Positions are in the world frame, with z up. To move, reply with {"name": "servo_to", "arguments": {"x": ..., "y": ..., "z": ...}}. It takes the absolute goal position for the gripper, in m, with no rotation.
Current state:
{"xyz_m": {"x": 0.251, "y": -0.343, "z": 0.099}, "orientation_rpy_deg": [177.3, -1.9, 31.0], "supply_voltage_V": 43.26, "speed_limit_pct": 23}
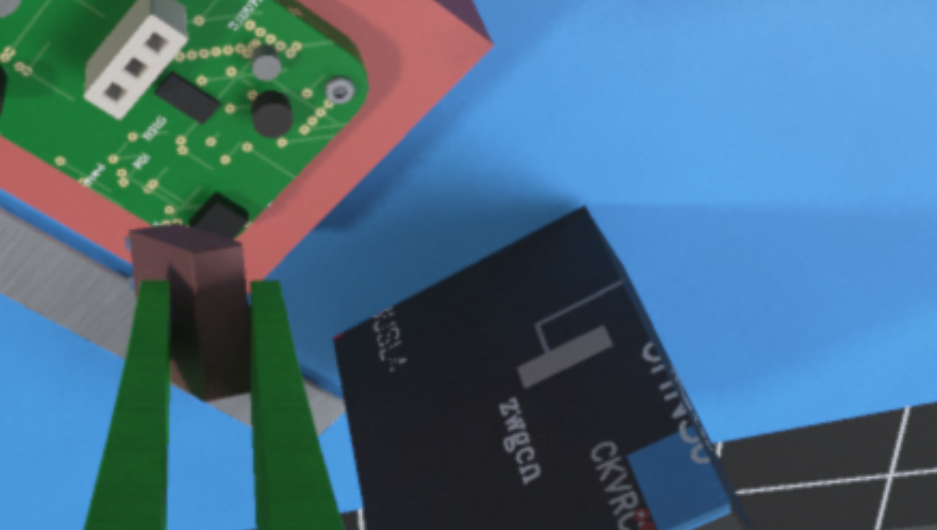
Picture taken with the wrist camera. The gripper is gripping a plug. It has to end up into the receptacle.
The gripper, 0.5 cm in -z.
{"name": "servo_to", "arguments": {"x": 0.251, "y": -0.343, "z": 0.094}}
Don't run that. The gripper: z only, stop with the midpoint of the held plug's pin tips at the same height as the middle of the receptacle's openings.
{"name": "servo_to", "arguments": {"x": 0.251, "y": -0.343, "z": 0.063}}
